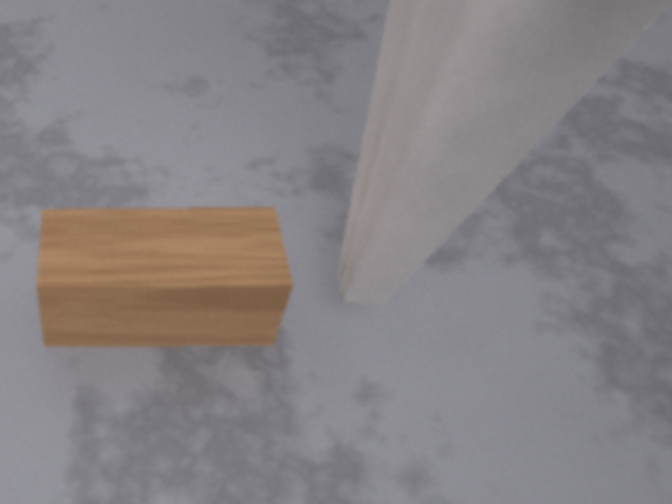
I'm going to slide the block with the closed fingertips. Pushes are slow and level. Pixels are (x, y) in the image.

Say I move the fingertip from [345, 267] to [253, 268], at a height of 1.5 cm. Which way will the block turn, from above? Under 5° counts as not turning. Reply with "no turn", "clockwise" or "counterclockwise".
no turn
